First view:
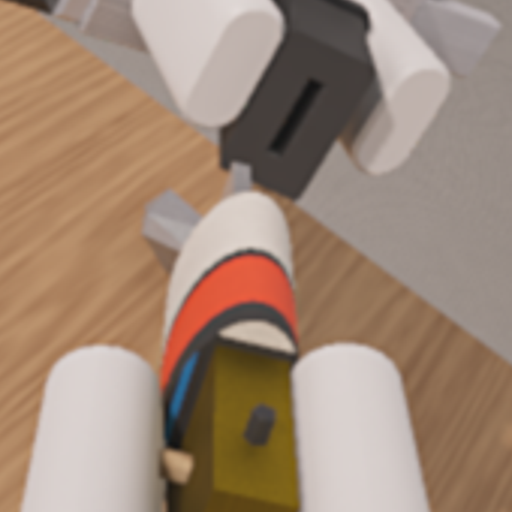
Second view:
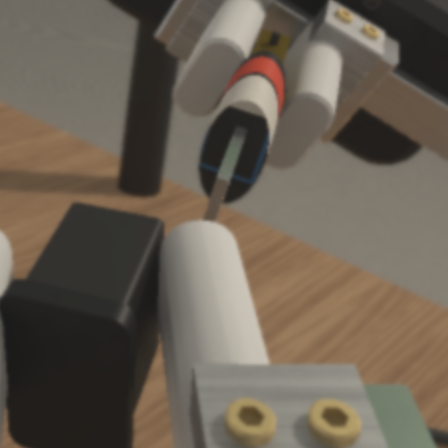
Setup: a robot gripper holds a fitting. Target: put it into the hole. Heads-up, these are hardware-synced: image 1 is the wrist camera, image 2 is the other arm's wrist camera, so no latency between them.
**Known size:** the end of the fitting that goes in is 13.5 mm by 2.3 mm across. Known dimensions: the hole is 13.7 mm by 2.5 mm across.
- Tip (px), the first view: (227, 205)
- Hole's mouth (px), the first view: (295, 119)
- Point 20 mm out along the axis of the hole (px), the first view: (304, 181)
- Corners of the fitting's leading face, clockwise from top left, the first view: (232, 162), (249, 166), (222, 247), (206, 243)
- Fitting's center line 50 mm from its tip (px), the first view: (226, 462)
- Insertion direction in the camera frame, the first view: [0.03, -0.47, 0.88]
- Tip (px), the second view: (213, 206)
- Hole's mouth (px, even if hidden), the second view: (116, 277)
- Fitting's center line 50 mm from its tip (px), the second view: (256, 90)
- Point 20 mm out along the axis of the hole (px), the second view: (148, 207)
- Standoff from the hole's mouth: 29.3 mm
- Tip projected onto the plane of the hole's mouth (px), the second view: (178, 309)
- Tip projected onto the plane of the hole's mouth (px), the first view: (226, 112)
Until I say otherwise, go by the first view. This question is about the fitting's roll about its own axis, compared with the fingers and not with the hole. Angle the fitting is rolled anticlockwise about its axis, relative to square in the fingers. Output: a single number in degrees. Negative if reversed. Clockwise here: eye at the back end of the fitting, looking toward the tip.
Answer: -16.4
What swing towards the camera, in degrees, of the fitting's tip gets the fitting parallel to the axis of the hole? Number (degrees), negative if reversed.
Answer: +0.4
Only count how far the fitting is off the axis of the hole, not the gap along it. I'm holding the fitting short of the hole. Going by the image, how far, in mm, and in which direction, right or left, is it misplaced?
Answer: 10.6 mm, left
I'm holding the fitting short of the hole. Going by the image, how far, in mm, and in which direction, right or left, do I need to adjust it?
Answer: 10.6 mm, right
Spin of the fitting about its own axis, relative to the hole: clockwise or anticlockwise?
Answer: Anticlockwise
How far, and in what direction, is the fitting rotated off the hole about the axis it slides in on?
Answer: 11.2 degrees counterclockwise
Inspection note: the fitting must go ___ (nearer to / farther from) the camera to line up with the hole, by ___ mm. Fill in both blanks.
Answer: Farther from, 2.2 mm
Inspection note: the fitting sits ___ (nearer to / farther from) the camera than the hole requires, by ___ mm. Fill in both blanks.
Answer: Nearer to, 2.2 mm
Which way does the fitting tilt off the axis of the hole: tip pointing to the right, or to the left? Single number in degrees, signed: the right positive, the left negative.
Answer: +0.6
